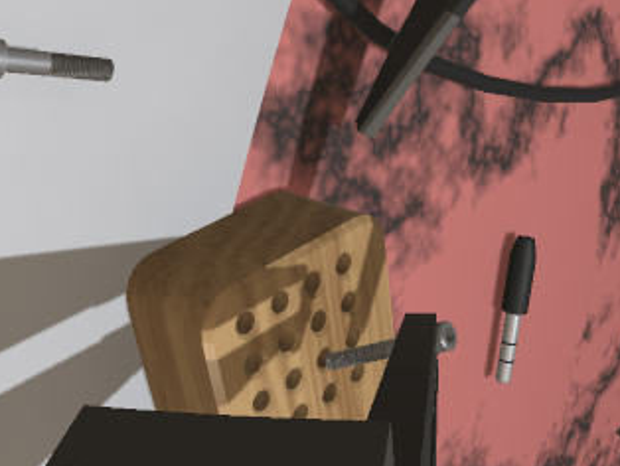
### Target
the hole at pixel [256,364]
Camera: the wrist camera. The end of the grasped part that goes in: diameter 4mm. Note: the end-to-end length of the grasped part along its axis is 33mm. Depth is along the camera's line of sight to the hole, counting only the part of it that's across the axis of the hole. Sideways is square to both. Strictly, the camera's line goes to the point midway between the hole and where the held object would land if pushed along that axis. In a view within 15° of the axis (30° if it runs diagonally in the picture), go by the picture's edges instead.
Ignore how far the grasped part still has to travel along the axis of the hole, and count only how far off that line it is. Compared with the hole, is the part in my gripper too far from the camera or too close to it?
It's too far from the camera.

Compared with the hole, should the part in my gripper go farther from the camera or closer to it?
It should go closer to the camera.

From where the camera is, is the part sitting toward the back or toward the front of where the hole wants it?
back

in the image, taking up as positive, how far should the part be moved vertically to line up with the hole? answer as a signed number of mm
-7.7 mm

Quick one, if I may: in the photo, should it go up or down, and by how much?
Down, 7.7 mm

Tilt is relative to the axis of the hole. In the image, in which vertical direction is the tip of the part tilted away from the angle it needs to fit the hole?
Down

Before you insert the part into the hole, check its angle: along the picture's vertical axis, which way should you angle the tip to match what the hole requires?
Up

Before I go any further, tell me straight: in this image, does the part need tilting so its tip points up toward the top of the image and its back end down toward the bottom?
Yes
